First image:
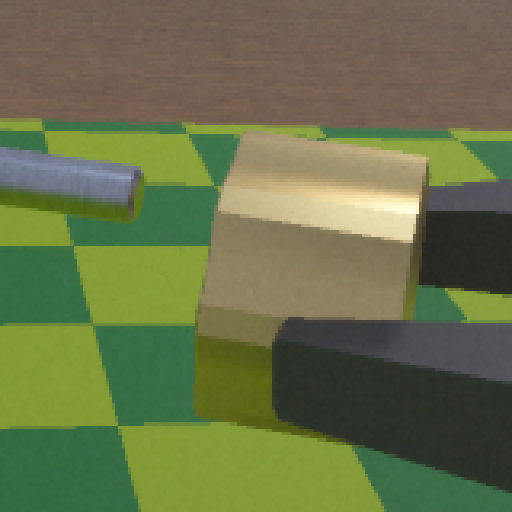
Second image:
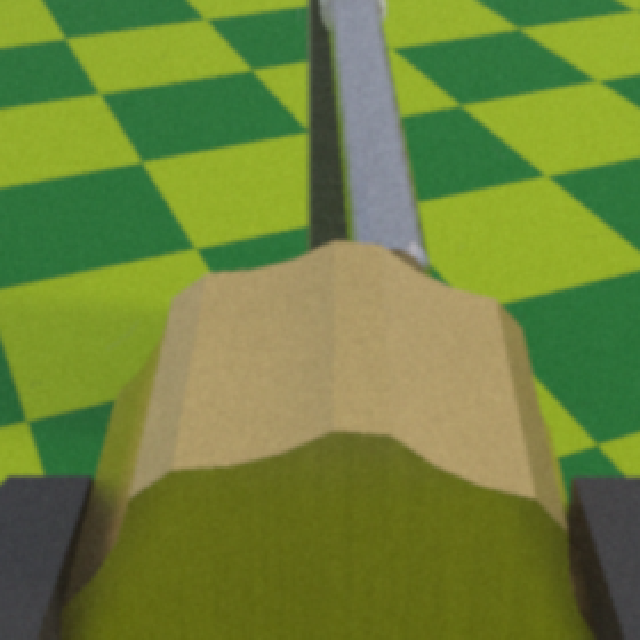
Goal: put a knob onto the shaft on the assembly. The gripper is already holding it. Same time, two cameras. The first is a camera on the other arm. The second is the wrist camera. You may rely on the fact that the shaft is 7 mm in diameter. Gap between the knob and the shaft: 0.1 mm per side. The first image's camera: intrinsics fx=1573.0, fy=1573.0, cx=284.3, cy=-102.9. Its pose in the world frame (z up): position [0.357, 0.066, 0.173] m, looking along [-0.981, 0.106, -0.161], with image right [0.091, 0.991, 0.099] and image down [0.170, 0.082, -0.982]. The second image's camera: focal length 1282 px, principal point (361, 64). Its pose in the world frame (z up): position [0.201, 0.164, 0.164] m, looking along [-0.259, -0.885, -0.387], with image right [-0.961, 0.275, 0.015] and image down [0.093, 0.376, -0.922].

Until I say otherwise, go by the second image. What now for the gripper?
Tilt the knob's tail end 2 deg to the right, pivoting on its leading end. Move the knob 0.0061 m to the right and 0.0056 m toward the viewer. Then push it straight on.
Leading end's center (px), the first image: (227, 273)
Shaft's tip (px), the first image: (139, 195)
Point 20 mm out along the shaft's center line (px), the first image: (299, 218)
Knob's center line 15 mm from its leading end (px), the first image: (350, 294)
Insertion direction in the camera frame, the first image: [-0.99, -0.12, 0.11]
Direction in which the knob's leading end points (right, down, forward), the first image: [-0.98, -0.12, 0.15]
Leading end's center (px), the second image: (333, 427)
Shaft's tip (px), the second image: (391, 276)
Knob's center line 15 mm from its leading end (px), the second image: (332, 566)
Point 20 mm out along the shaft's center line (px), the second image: (412, 423)
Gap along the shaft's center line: 0.0125 m
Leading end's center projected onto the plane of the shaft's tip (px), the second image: (328, 336)
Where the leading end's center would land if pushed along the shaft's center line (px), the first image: (125, 258)
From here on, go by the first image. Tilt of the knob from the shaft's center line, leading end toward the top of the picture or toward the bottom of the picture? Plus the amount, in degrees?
1 deg up
